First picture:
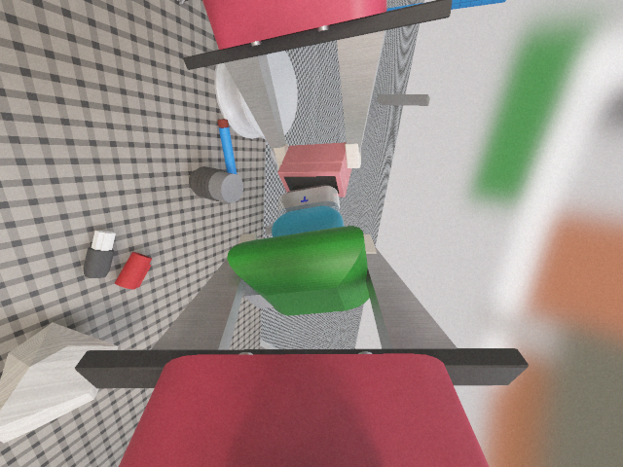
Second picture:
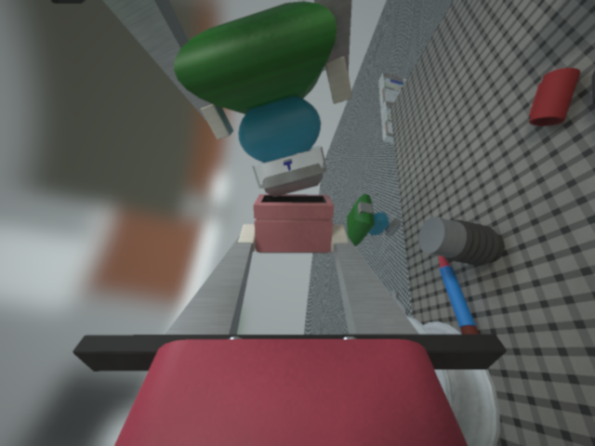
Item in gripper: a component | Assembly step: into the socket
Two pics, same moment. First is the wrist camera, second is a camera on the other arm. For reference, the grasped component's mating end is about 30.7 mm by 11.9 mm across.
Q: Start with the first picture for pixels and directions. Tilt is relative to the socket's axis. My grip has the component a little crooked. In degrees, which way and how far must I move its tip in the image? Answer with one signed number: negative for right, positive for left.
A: -13.3°

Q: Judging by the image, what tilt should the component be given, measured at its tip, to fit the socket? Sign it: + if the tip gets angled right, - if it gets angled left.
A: 13.3°

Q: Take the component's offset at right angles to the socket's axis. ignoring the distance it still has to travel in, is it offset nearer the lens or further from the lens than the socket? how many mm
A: further from the lens, 2.2 mm

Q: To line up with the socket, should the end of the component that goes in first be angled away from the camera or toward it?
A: toward

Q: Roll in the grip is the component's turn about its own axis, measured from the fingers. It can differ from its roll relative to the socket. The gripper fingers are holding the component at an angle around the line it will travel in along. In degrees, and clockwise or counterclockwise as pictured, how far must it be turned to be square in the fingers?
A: 15.0 degrees, clockwise

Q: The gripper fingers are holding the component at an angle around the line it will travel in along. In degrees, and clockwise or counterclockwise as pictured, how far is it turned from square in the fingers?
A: 15.0 degrees, counterclockwise
